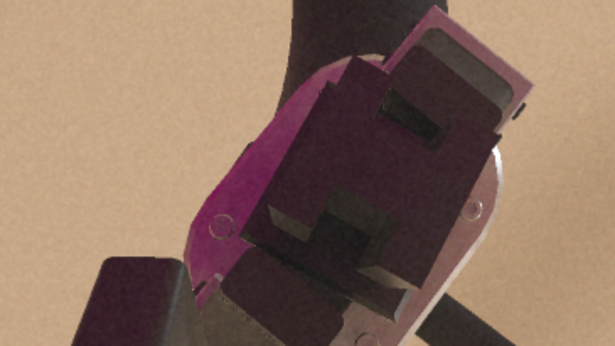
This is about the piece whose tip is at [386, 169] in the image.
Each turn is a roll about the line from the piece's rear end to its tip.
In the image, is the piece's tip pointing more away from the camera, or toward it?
toward
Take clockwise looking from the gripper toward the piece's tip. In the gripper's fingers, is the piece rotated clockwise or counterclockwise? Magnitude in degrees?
clockwise, 10°
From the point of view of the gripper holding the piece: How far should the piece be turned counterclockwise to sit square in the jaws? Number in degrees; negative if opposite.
10
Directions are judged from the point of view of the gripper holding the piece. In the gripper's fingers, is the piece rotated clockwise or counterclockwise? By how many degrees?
clockwise, 10°
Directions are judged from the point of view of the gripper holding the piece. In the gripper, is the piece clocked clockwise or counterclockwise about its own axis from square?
clockwise
